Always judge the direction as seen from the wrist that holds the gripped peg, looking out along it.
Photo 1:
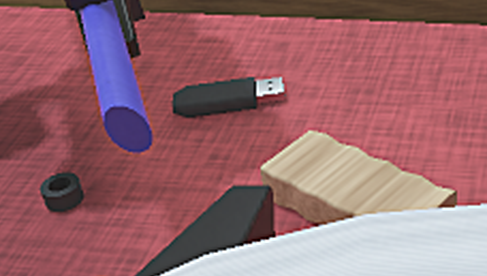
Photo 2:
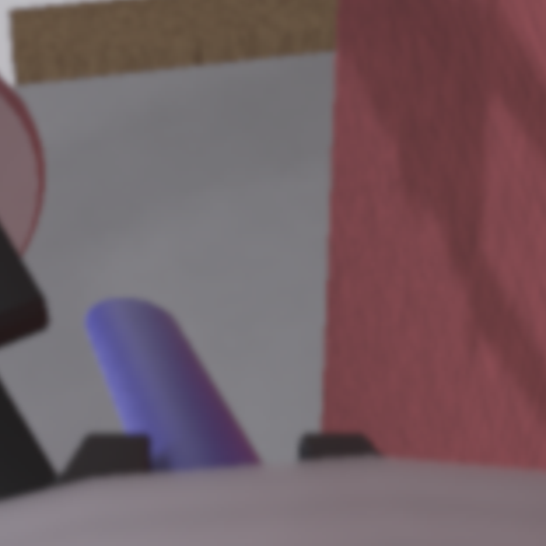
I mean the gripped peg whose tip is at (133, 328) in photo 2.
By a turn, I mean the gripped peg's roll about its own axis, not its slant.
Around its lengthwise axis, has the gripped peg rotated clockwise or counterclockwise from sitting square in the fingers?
Clockwise
